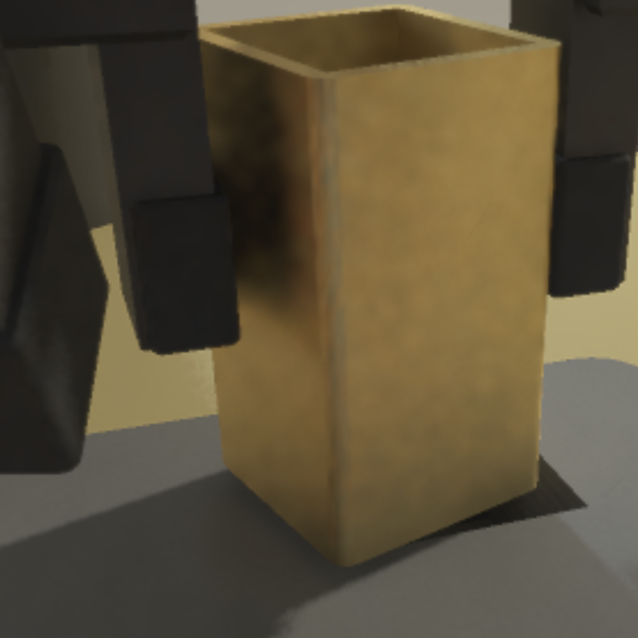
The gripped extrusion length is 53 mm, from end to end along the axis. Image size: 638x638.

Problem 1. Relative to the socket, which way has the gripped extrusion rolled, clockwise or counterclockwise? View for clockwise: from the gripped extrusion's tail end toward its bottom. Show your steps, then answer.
Across its bottom, its midline runs from [273, 510] to [471, 436]
Matched to the socket, that would run from [261, 493] to [487, 450]
So it's rolled about 16° counterclockwise
Final answer: counterclockwise

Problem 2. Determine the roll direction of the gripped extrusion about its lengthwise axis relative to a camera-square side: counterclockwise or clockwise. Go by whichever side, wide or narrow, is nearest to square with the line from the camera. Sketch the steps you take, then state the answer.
Across its bottom, its midline runs from [273, 510] to [471, 436]
Square to the camera, that would run from [259, 475] to [495, 467]
So it's rolled about 33° counterclockwise
Final answer: counterclockwise

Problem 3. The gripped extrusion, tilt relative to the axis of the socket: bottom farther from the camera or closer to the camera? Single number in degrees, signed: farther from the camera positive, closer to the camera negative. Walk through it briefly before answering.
If it were straight, the gripped extrusion would be seen about 60° from end-on
It's seen about 58° from end-on
Its tail end leans 60 - 58 = 2° closer to the camera, so its bottom points farther from the camera
Final answer: 2

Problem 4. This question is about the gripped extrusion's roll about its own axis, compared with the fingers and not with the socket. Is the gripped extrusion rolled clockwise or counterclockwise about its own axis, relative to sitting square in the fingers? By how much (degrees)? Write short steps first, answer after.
Across its bottom, its midline runs from [273, 510] to [471, 436]
Square in the fingers, that would run from [261, 493] to [487, 450]
So it's rolled about 16° counterclockwise
Final answer: counterclockwise, 16°

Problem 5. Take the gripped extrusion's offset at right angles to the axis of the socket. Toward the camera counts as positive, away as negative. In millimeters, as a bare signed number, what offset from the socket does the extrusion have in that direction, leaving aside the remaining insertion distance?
3.4

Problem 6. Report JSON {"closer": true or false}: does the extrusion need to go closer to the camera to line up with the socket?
{"closer": false}
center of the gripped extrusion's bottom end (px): [378, 471]
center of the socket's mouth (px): [427, 470]
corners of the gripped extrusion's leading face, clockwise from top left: [216, 458], [407, 394], [544, 485], [340, 571]
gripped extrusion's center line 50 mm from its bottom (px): [367, 68]
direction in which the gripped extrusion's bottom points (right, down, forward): [-0.02, 0.87, 0.49]
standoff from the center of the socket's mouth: 1.9 mm
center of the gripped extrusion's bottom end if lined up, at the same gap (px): [427, 457]
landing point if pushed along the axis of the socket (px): [378, 484]
